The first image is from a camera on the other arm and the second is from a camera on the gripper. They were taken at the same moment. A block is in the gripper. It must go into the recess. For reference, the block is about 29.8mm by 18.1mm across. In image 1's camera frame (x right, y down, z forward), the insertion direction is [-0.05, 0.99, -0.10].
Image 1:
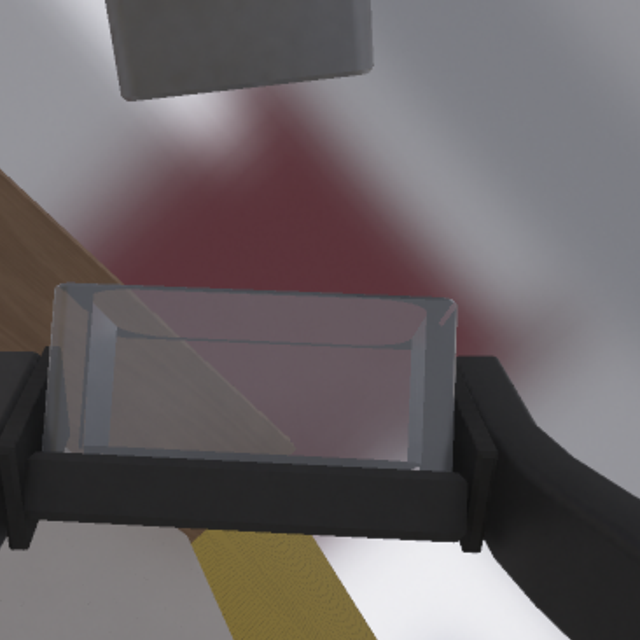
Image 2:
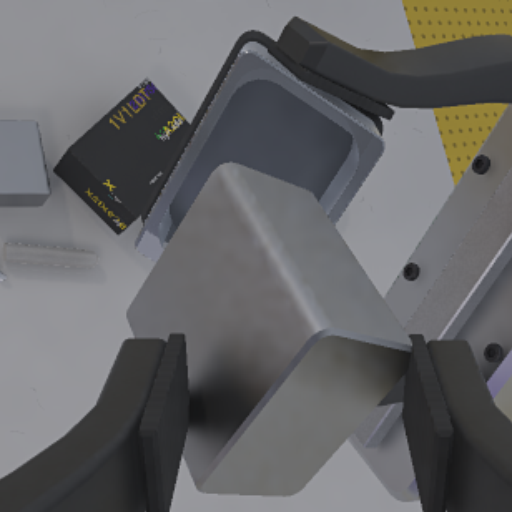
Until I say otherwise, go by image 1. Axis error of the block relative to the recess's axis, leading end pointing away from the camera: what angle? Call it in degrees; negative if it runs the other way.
32

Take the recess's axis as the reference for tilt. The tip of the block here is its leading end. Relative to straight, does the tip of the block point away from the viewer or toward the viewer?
away

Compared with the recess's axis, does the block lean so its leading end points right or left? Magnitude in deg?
Right, 10°

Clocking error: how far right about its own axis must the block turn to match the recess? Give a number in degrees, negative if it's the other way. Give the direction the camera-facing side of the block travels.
-1

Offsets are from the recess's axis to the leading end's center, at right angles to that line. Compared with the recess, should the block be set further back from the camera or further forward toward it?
Further forward
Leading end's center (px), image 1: [248, 81]
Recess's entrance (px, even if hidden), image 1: [260, 320]
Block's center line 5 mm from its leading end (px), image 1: [243, 37]
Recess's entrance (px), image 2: [257, 197]
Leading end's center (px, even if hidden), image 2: [218, 256]
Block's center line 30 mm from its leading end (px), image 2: [298, 407]
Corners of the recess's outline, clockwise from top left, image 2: [249, 64], [372, 147], [263, 313], [146, 245]
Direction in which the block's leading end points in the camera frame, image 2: [-0.40, -0.73, 0.55]
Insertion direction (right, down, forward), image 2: [-0.03, -0.47, 0.88]
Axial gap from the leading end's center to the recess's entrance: 30.8 mm
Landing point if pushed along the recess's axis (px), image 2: [231, 202]
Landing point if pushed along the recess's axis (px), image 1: [234, 325]

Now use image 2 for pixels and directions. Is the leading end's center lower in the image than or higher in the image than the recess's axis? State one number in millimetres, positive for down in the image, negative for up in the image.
0.9

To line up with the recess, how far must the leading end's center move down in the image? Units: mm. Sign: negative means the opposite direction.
-0.9
